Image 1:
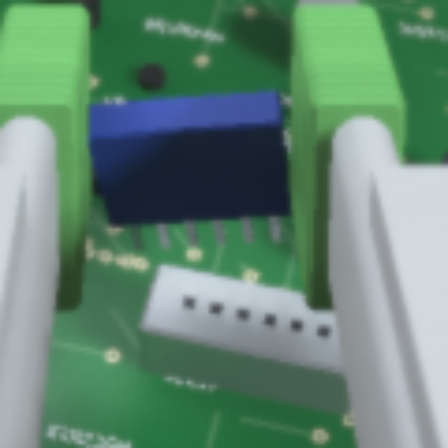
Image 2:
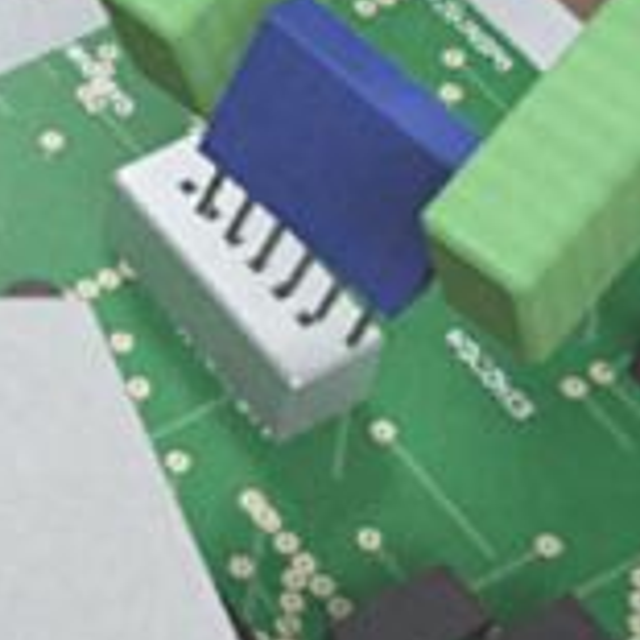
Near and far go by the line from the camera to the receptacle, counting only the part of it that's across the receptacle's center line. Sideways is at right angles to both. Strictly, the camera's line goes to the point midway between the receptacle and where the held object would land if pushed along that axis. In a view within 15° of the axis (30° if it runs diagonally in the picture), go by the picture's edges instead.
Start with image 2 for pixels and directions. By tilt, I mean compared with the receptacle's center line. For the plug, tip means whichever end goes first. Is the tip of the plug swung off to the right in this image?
No.
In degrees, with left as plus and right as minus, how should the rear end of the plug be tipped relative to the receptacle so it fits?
+10°
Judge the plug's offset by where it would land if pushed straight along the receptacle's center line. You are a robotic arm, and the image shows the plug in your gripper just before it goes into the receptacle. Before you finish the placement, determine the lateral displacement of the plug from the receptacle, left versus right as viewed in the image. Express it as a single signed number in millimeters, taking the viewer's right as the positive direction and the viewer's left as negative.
+2.2 mm
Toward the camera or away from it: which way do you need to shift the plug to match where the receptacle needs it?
Away
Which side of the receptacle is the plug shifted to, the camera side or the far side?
The camera side, 5.8 mm.
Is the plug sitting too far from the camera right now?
No
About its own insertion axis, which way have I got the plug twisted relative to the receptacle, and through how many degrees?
Counterclockwise, through 13 degrees.
